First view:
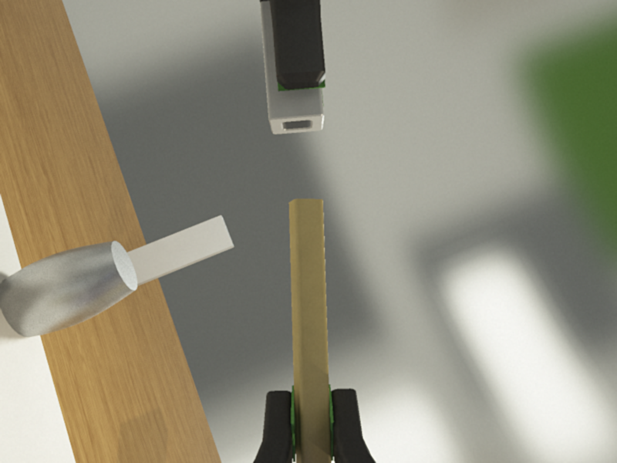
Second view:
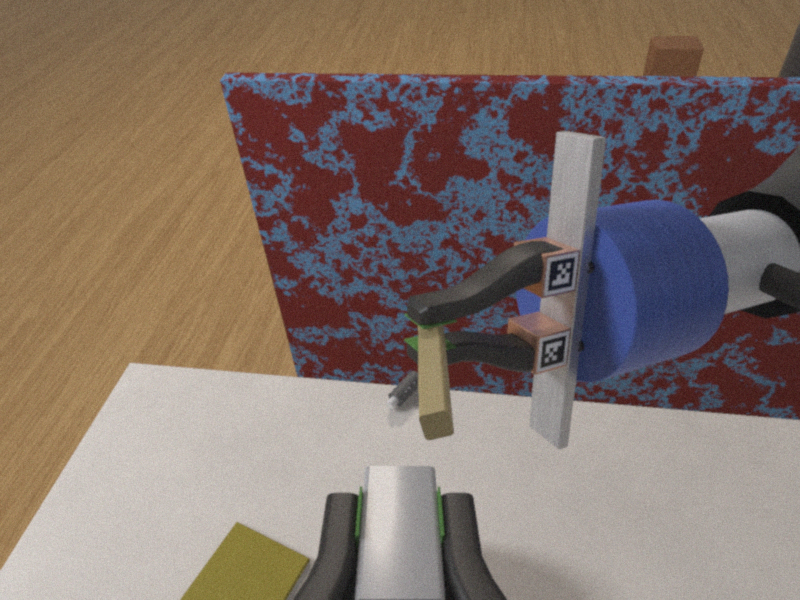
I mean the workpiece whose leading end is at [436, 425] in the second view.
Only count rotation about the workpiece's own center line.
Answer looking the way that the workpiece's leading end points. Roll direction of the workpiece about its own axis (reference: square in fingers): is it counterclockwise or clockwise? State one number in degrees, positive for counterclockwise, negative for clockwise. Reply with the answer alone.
-16
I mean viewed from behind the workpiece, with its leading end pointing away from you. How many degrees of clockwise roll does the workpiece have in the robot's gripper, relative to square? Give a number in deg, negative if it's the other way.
+16
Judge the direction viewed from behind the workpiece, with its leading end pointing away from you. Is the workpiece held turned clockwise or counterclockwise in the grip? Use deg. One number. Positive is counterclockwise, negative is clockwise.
-16
